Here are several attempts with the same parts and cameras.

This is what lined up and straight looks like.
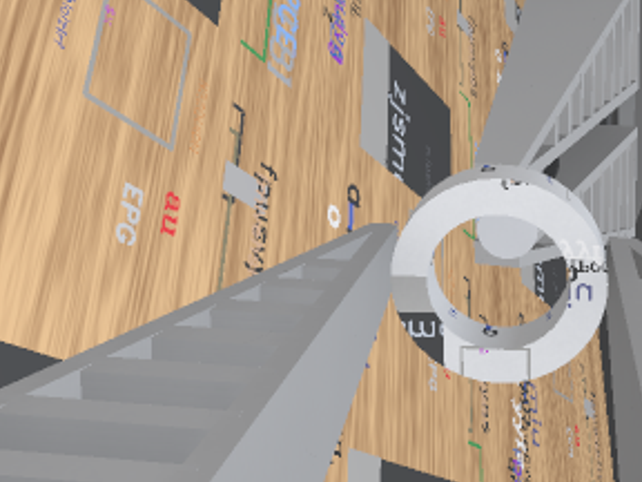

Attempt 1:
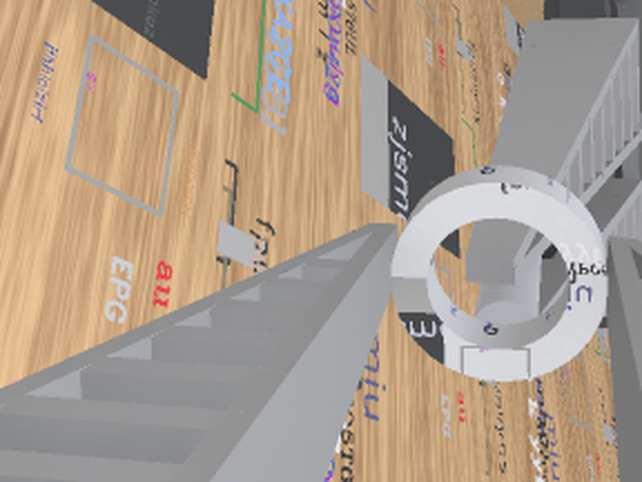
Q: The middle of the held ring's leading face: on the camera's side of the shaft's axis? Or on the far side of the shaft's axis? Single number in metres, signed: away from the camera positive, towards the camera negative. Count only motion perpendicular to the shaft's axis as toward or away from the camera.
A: -0.0133
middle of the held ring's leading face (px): (501, 262)

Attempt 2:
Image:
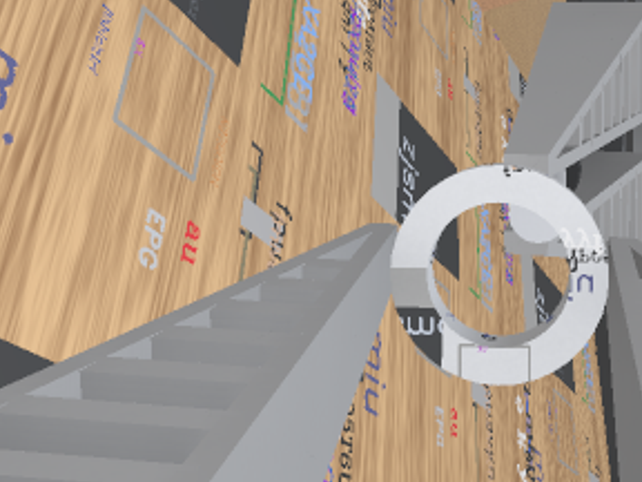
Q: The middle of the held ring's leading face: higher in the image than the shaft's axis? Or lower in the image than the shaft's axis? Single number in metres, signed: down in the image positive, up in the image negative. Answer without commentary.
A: 0.0034
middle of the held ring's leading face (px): (500, 266)

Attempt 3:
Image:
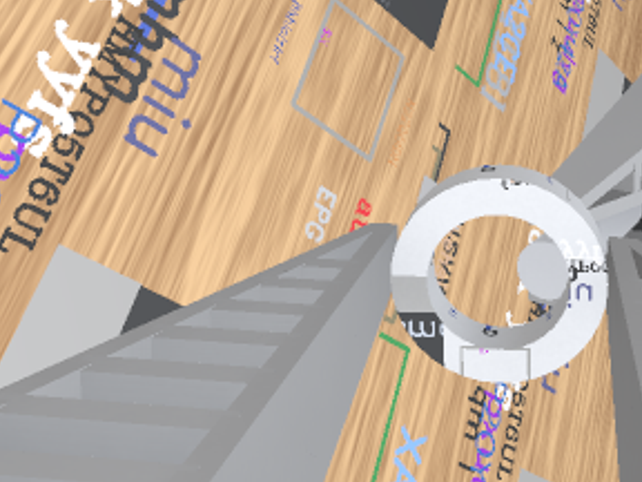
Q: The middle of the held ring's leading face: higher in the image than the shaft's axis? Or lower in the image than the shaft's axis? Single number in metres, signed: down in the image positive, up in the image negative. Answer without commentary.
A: -0.0078
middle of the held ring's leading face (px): (501, 263)

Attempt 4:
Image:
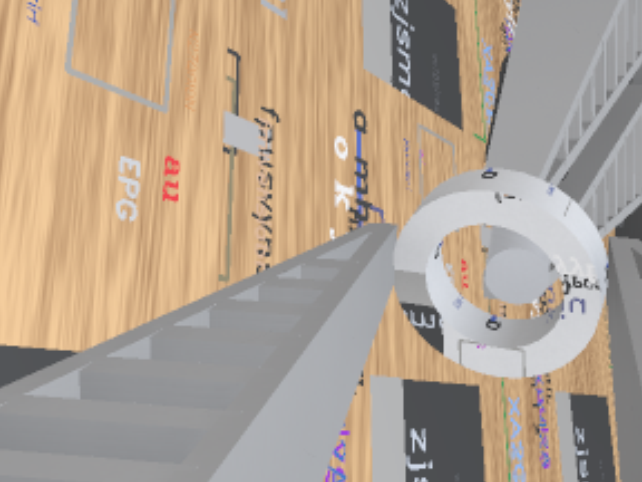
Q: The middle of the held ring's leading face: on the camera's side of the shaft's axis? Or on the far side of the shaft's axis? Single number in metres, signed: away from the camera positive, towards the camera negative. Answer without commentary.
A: -0.0052
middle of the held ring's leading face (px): (506, 261)

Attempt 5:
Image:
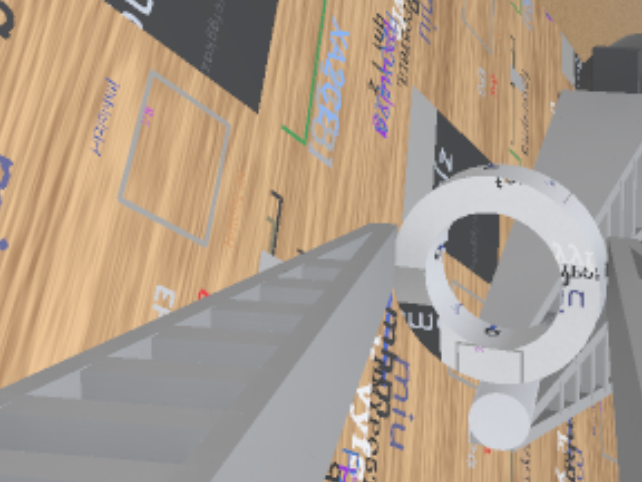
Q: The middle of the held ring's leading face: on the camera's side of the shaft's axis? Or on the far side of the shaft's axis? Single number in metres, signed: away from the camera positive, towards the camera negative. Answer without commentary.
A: -0.0322
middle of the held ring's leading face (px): (506, 264)

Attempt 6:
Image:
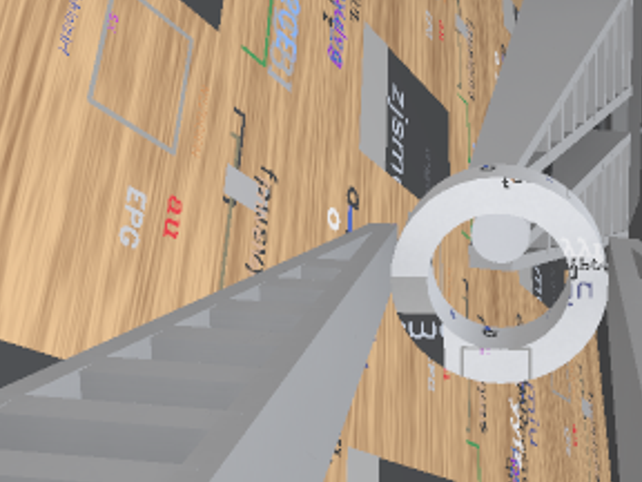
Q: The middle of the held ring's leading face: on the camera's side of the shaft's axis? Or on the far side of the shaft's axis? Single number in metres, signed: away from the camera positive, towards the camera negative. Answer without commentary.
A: -0.0032
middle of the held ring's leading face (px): (500, 263)

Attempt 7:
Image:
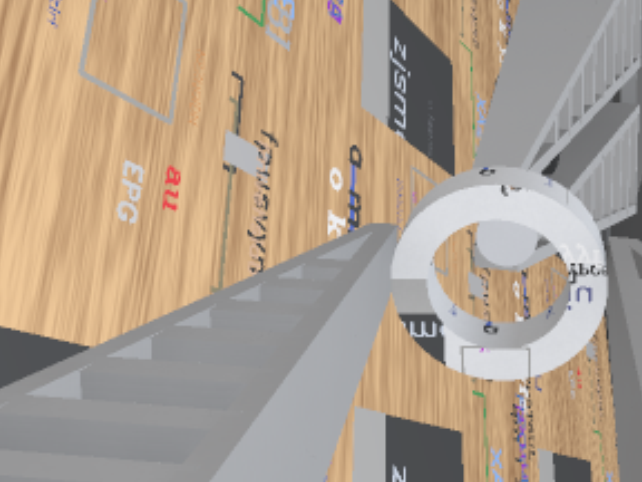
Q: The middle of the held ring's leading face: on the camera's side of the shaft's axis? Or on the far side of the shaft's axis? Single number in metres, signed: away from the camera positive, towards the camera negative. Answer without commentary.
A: -0.0024
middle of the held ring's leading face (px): (501, 262)
